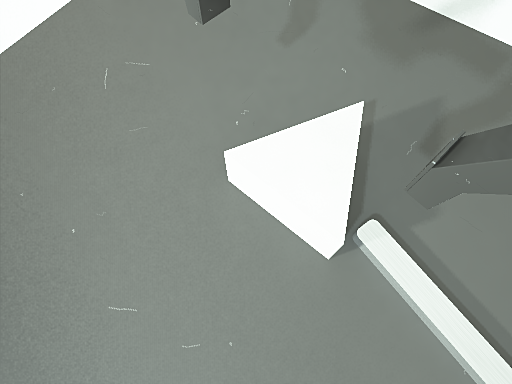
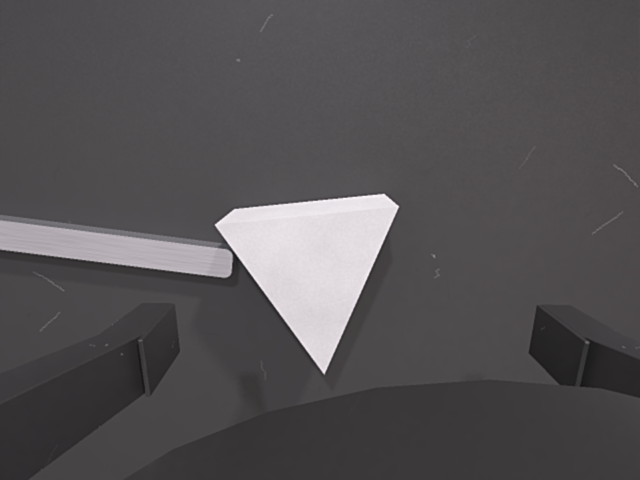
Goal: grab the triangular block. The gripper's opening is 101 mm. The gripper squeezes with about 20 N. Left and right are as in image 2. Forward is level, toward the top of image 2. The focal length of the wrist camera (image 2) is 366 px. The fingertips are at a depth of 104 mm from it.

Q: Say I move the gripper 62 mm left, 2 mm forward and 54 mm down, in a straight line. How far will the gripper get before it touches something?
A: About 58 mm

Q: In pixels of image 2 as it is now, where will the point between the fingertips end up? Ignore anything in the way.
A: (197, 261)

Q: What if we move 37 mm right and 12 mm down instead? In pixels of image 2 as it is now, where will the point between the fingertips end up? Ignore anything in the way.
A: (467, 310)

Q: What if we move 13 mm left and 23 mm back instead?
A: (308, 398)
